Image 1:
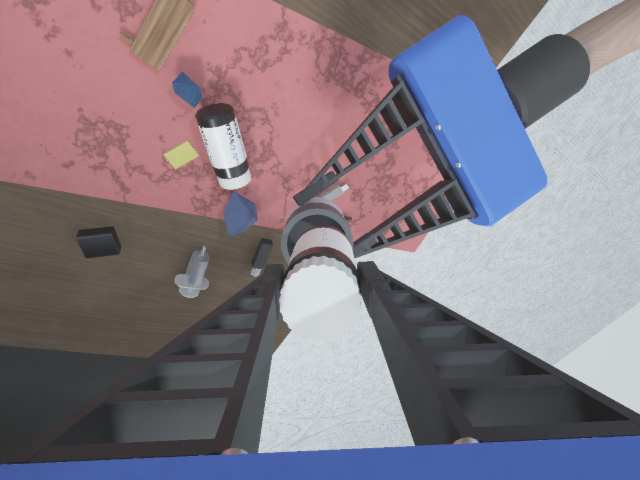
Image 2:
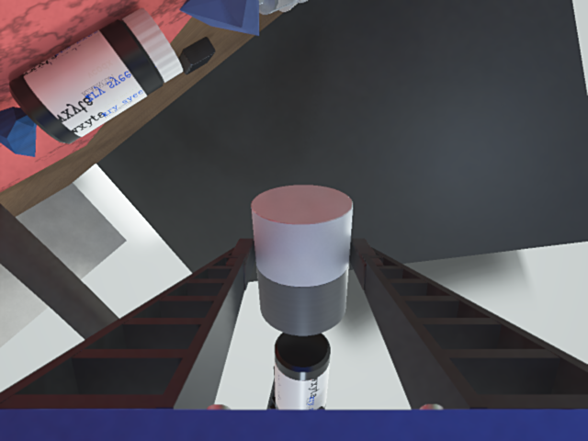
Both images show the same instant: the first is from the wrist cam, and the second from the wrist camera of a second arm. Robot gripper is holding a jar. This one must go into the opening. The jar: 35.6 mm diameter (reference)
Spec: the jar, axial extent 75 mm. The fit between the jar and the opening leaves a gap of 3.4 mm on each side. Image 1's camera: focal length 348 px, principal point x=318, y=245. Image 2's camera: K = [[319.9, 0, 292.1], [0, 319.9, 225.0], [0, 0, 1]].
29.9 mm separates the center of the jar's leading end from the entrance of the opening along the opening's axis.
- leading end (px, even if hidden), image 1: x=323, y=252
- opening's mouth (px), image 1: x=317, y=244
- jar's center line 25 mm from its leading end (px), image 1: x=322, y=265
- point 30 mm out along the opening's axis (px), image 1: x=318, y=256
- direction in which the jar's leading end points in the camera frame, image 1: [0.03, -0.26, 0.97]
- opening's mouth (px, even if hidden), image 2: x=302, y=303
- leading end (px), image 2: x=302, y=345
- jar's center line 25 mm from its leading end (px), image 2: x=301, y=371
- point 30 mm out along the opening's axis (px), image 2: x=303, y=340
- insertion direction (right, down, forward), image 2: [-0.02, -0.89, -0.45]
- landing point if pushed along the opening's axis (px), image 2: x=302, y=308
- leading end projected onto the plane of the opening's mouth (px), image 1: x=321, y=240
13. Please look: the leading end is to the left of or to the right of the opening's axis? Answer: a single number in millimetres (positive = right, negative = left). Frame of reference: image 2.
0
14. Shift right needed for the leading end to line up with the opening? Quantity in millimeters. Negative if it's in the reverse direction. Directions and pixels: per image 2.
0
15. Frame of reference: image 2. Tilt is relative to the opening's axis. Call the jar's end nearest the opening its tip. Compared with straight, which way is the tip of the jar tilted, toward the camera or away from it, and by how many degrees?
Toward the camera, 2°
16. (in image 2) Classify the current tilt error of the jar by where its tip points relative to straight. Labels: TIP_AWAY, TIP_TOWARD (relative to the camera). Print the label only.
TIP_TOWARD
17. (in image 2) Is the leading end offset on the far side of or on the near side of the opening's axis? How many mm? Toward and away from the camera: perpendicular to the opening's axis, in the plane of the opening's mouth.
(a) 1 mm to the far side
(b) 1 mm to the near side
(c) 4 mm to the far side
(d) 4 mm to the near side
d
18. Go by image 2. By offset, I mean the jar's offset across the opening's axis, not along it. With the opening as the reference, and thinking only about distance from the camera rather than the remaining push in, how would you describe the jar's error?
Closer to the camera than the target
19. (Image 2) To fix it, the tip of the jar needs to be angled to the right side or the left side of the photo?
It needs to be angled to the left side.
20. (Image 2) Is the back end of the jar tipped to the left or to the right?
left
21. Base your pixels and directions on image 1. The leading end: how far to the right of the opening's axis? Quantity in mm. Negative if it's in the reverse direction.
3
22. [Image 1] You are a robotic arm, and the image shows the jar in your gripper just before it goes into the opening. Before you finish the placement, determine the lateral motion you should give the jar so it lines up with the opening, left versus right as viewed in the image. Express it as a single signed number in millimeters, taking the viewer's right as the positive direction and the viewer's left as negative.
-3 mm
